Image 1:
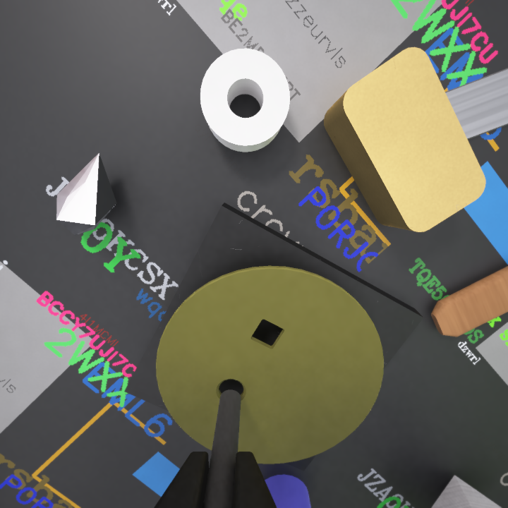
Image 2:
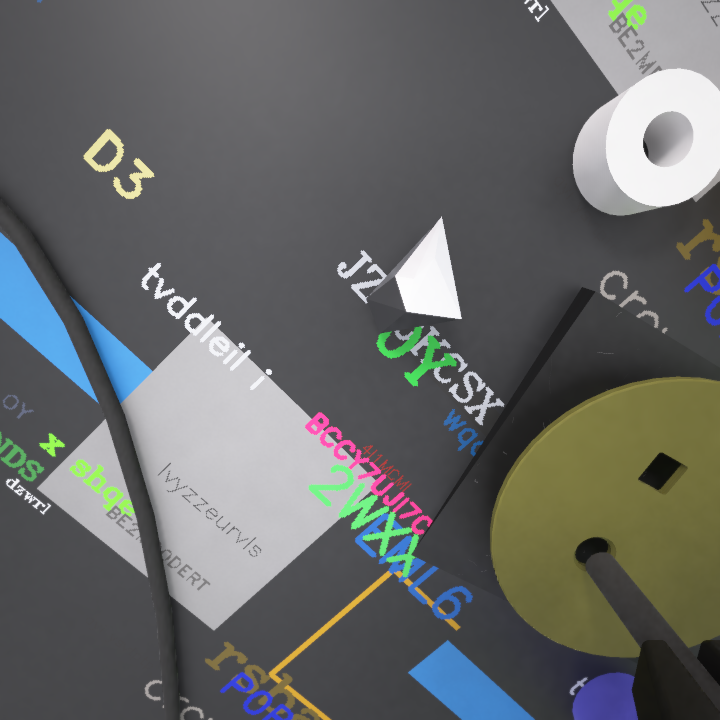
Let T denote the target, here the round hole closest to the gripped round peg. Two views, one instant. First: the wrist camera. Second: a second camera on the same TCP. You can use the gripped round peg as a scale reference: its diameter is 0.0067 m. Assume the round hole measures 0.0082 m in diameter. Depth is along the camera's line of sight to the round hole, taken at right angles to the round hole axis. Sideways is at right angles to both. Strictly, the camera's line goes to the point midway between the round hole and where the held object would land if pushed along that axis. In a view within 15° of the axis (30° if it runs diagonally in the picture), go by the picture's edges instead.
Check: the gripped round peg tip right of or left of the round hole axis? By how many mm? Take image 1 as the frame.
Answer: 0.1 mm right
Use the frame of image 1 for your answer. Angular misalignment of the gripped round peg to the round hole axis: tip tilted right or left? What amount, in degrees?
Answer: 0°
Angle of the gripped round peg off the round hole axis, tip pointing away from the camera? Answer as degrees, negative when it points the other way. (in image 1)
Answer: 0
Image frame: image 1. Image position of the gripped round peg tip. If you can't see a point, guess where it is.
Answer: [230, 397]
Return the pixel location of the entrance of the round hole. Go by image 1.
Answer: [231, 391]
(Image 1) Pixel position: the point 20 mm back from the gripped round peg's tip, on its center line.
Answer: [224, 455]
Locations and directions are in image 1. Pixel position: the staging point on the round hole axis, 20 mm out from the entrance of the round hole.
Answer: [225, 446]
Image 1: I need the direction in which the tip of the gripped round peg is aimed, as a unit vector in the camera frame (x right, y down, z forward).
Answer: [0.00, -0.26, 0.97]
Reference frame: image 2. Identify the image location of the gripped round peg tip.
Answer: [599, 563]
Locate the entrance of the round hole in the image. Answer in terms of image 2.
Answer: [594, 554]
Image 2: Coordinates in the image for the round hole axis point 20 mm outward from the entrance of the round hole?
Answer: [655, 633]
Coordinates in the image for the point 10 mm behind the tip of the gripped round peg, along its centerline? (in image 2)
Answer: [626, 599]
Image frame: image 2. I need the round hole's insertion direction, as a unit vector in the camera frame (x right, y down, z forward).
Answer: [0.00, -0.26, 0.97]
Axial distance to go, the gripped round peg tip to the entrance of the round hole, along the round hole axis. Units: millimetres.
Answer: 1.8 mm
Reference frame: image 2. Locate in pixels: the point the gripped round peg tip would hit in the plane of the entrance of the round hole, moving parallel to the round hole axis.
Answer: [594, 557]
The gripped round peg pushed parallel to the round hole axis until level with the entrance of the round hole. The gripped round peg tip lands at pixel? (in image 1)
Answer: [231, 393]
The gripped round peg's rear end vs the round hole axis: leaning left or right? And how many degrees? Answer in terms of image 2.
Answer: 0°
